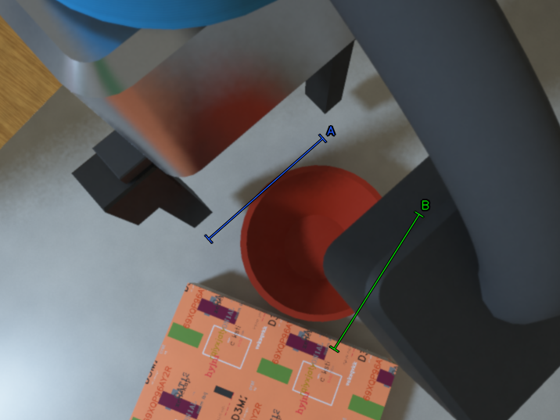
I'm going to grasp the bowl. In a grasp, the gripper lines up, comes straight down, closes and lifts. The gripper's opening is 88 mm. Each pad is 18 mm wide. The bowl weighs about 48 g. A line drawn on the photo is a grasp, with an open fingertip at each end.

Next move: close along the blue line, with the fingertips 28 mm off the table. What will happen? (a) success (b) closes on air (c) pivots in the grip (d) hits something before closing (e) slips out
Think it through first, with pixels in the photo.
Open fingertips: (208, 239) and (322, 138)
Way in: clear.
The fingers overlap it by 6 mm from their tips.
They meet a corner or a slope.
That's too steep for friction to hold.
Answer: e
